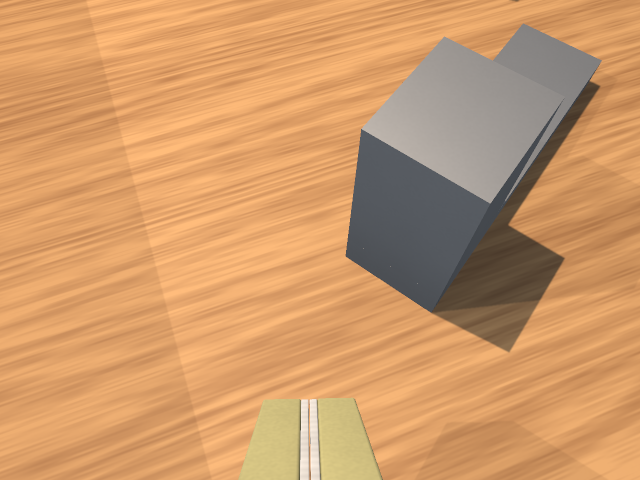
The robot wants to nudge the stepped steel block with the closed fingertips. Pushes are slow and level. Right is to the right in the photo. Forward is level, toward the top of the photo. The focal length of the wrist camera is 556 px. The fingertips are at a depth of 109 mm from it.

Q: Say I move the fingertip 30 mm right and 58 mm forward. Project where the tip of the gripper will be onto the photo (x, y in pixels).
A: (435, 200)

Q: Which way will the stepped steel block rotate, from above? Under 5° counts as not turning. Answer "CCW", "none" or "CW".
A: none
